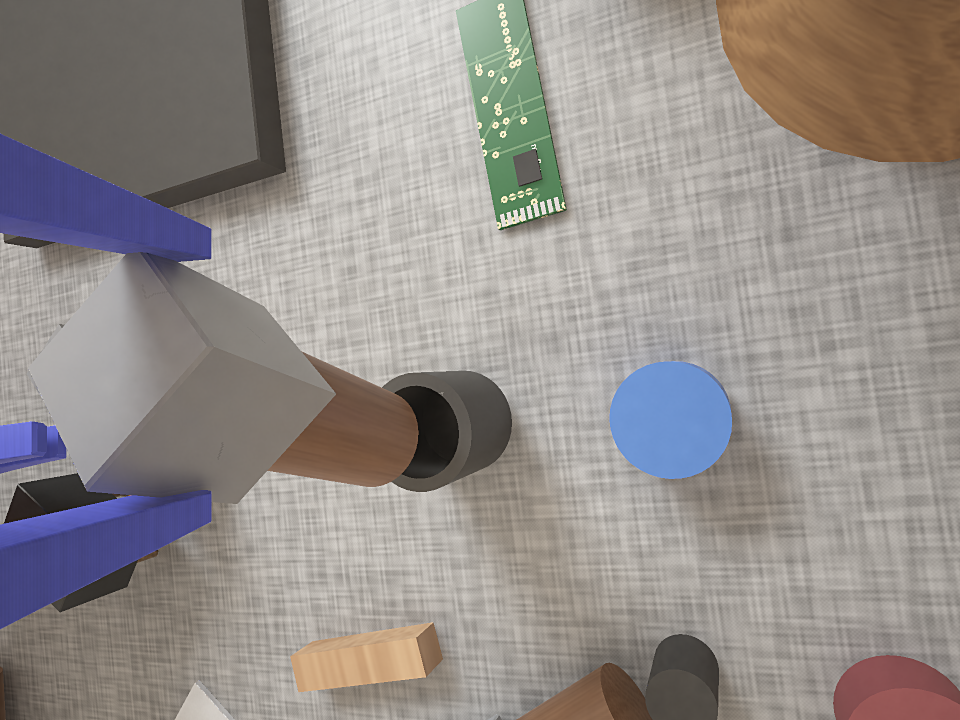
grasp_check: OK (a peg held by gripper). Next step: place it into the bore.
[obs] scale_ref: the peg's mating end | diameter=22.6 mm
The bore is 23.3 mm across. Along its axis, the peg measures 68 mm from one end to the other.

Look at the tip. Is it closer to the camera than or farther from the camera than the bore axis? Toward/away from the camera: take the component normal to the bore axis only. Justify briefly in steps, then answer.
Tip at (375, 438), bore at (416, 432)
Gap along the axis ≈ 12.5 mm
Pushed straight in, it lands at (401, 432)
Its miss has a component of 14.4 px farther from the camera
Scale that way ≈ 3.49 px/mm
Offset = 14.4 / 3.49 = 4.1 mm
Final answer: Farther
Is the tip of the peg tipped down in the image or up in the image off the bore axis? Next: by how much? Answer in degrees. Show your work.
Tip at (375, 438)
50 mm back along its center line: (211, 388)
If it were straight, that would be at (203, 476)
The difference has a component of 84.0 px up in the image
At about 6.3 px/mm, that's 84.0 / 6.3 = 13.3 mm
Its back end leans asin(13.3 / 50) = 15° that way, so its tip points down in the image
Final answer: 15° down
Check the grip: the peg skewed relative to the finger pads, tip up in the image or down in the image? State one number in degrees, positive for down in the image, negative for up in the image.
16
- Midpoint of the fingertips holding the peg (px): (192, 374)
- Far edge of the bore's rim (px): (377, 441)
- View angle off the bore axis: 29°
